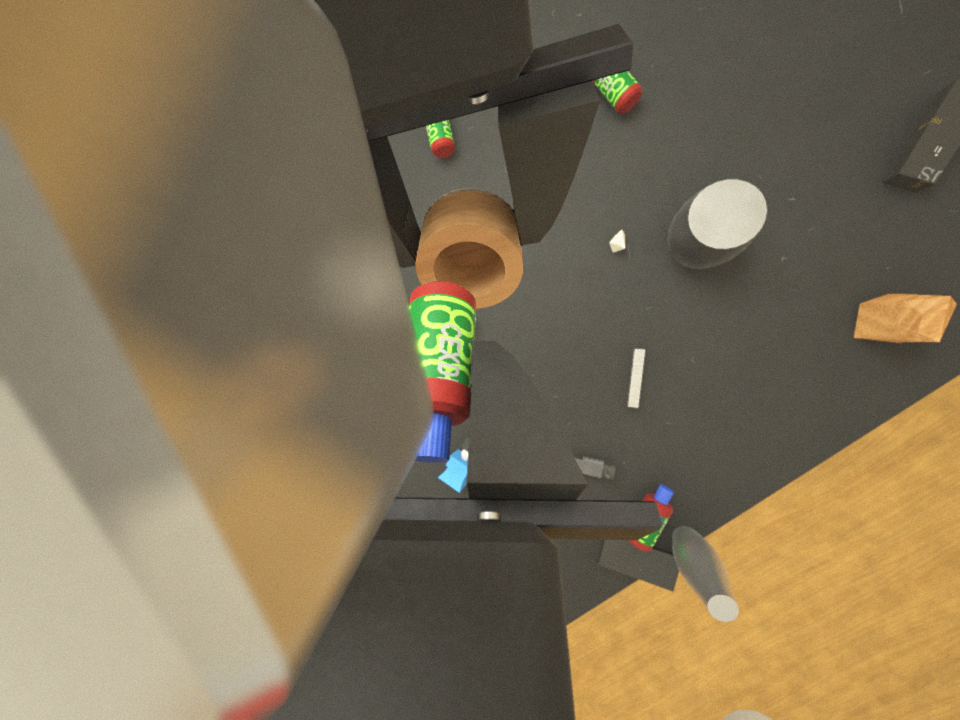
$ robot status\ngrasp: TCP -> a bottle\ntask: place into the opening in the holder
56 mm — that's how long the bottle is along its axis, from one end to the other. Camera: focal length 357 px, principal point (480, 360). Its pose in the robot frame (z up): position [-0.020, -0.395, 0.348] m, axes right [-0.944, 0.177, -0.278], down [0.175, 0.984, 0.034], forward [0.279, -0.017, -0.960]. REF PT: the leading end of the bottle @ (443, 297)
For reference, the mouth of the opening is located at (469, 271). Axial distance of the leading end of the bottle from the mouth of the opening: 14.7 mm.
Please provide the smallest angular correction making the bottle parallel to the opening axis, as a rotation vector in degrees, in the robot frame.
[10, -2, 3]
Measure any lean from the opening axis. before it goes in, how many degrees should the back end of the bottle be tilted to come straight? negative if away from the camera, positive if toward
+10.5°
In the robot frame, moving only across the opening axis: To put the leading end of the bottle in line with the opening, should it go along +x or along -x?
-x
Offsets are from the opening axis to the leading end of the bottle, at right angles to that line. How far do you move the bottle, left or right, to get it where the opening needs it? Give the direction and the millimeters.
8.5 mm right
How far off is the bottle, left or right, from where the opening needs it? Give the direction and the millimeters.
8.5 mm left
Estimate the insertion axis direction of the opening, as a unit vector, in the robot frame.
[0.00, -0.81, -0.59]
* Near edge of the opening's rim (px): (472, 241)
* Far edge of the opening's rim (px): (466, 297)
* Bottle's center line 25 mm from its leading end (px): (438, 361)
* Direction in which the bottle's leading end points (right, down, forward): [0.03, -0.91, 0.42]
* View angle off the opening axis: 40.9°
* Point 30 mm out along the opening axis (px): (466, 332)
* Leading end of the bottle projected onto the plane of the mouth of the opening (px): (446, 269)
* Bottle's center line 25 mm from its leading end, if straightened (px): (437, 354)
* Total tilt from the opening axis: 10.5°
